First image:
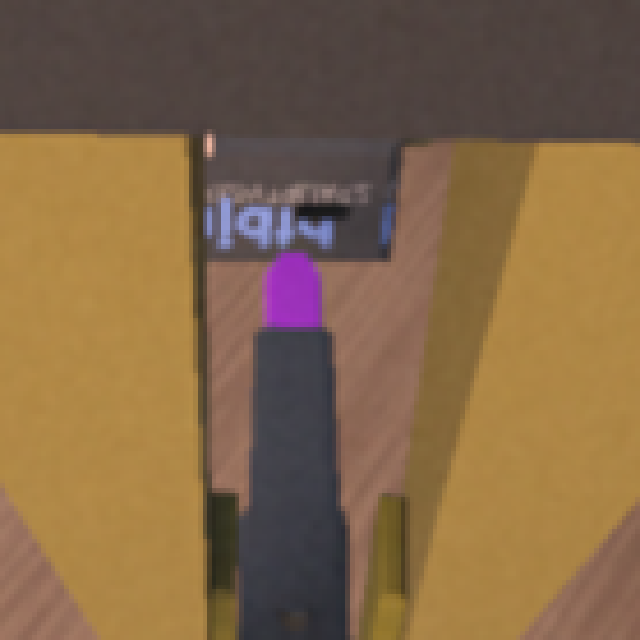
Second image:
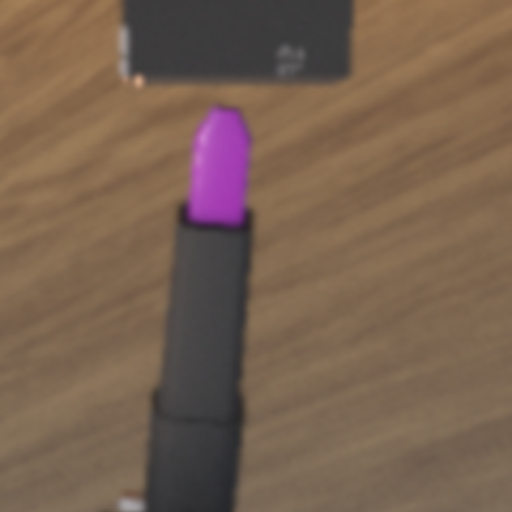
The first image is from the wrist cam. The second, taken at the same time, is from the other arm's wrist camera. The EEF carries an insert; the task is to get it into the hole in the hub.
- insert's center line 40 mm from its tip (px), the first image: (294, 610)

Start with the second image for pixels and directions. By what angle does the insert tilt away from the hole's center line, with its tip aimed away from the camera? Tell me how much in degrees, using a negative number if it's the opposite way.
-4.0

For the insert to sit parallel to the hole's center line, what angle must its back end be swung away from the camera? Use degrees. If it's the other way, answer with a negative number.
-4.0
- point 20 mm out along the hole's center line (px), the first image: (343, 360)
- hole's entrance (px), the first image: (322, 211)
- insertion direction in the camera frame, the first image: [-0.07, -0.75, 0.66]

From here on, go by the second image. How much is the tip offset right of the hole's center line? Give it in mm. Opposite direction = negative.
-3.0

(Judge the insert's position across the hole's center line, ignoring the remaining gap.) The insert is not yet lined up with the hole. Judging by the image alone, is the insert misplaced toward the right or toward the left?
Toward the left
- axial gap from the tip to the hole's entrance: 5.5 mm
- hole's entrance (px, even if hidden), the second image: (262, 51)
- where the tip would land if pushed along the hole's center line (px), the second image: (226, 48)

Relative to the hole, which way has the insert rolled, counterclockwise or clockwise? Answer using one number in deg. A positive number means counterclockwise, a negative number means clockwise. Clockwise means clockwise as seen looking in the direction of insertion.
2.1
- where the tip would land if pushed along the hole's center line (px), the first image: (288, 216)

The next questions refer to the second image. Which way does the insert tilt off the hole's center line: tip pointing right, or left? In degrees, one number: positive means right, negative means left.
4.2

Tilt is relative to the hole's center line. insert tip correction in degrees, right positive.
-4.2
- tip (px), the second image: (226, 108)
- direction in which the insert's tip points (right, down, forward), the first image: [0.00, -0.80, 0.61]
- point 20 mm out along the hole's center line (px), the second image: (259, 260)
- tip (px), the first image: (293, 255)

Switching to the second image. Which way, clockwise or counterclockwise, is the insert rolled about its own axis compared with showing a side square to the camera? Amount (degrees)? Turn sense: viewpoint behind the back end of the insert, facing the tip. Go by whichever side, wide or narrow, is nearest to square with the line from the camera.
Can't tell exactly from this view: probably between 6.0° clockwise and 30.0° counterclockwise. I'd look again from closer, or from another side.

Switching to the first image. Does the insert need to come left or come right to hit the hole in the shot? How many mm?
Right, 3.0 mm

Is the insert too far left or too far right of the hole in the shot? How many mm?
Left, 3.0 mm
